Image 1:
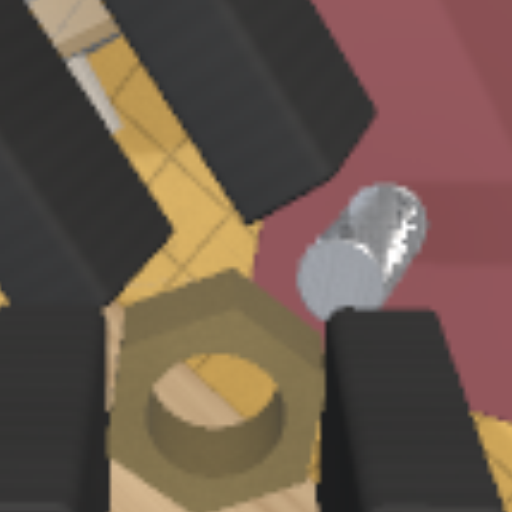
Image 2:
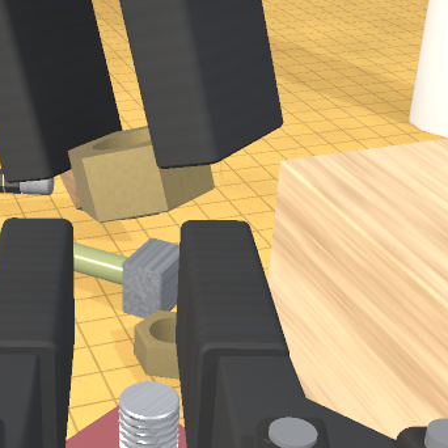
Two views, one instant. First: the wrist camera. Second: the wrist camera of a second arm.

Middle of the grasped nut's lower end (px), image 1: (214, 369)
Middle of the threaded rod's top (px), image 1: (340, 283)
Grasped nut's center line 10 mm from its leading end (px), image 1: (215, 416)
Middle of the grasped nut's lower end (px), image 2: (147, 200)
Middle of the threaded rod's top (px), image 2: (149, 398)
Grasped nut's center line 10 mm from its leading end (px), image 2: (133, 139)
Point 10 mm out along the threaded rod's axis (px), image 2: (150, 356)
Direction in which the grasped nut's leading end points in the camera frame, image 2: [0.23, 0.92, 0.33]
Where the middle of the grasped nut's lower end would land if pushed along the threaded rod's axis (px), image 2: (144, 417)
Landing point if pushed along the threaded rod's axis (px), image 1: (326, 242)
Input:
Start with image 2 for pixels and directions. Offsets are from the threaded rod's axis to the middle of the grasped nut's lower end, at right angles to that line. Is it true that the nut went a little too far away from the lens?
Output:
No
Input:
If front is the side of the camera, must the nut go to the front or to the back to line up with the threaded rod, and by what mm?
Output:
To the back, 5.6 mm.
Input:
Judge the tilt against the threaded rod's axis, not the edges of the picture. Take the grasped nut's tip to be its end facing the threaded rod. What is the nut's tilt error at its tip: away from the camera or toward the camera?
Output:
The tip is off by 13° toward the camera.
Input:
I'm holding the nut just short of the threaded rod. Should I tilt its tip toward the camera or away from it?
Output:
Away from the camera.
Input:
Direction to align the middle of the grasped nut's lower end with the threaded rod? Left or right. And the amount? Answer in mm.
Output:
1.0 mm right
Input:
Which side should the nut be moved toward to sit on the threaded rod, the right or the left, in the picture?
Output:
right
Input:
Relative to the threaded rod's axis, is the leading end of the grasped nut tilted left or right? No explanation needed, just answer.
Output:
Right
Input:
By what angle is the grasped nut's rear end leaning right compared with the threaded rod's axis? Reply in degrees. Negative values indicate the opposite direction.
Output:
-14
